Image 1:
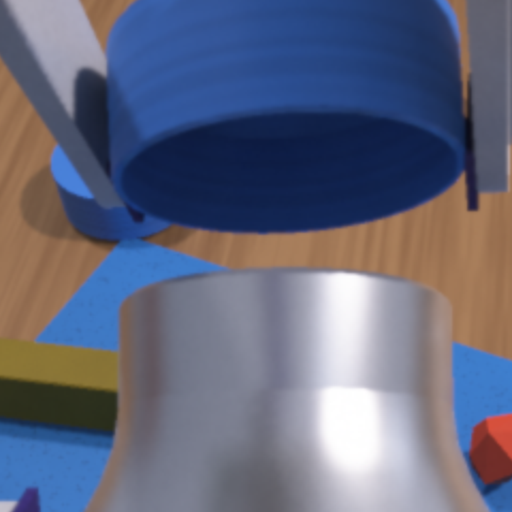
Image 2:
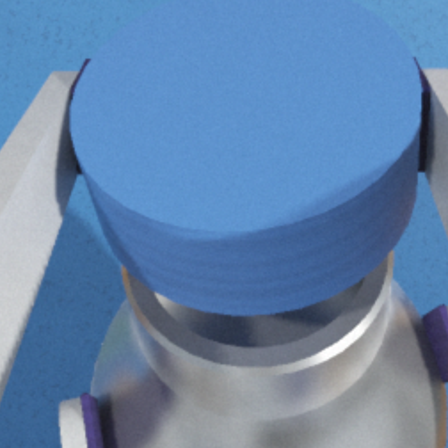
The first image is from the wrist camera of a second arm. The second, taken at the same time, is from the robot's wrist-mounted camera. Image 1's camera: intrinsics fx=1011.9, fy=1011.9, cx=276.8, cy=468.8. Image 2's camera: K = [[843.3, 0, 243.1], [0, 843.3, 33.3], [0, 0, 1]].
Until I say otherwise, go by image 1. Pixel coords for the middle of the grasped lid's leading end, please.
(289, 181)
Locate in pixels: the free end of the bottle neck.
(285, 306)
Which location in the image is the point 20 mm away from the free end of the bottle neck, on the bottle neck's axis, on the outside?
(284, 177)
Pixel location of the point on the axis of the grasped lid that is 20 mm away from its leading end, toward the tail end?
(282, 55)
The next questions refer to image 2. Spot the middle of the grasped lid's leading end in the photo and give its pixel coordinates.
(255, 173)
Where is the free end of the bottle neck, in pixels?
(256, 244)
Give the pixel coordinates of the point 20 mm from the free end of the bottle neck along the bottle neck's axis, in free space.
(251, 172)
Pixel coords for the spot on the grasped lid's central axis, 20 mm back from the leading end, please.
(243, 88)
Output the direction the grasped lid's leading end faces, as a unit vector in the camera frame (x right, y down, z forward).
[0.10, 0.76, 0.64]
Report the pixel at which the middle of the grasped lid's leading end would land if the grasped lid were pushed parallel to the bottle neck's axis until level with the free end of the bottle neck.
(260, 243)
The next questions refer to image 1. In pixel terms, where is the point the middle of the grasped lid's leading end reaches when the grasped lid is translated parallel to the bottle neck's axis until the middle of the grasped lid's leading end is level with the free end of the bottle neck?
(289, 307)
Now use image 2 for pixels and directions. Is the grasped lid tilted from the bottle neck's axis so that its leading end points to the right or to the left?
Right
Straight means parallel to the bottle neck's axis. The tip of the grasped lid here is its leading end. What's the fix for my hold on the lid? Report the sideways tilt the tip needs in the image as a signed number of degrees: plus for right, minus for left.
-3°
